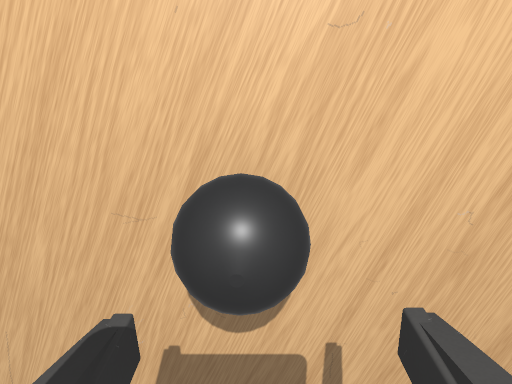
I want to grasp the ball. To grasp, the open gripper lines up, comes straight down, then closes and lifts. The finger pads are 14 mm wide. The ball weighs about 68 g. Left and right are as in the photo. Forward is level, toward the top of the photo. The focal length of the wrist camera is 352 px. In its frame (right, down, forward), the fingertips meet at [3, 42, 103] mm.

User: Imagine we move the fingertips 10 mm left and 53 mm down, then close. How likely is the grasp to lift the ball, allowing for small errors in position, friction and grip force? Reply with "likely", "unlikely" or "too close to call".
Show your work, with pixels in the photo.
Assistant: Open fingertips: [153, 250] and [329, 246]
Their height above the table: 31 mm
Way in: clear.
The fingers overlap it by 29 mm from their tips.
Width at the pads: 60 mm
Once gripped, the pads press on it about 10° from head-on.
Weight: about 68 g
Center of mass: [241, 242], 3 mm horizontally from the middle of where it's gripped
The pads can hold that.
Answer: likely
